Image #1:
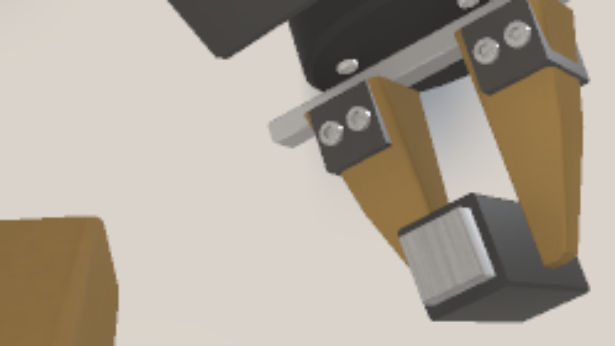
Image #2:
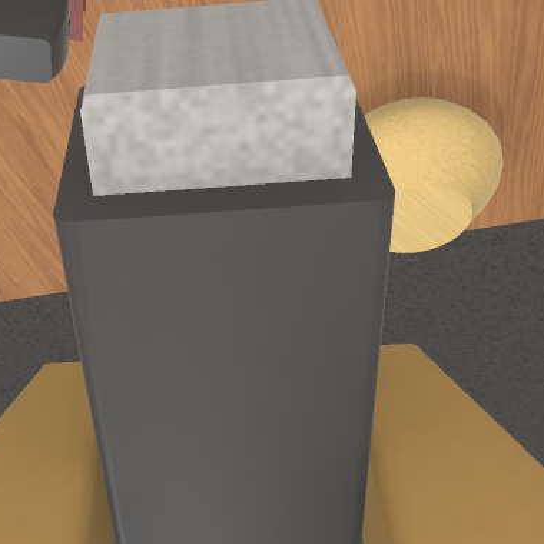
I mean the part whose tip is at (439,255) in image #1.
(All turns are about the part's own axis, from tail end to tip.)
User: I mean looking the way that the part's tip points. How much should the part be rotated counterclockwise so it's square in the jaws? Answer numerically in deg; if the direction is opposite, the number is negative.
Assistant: 1
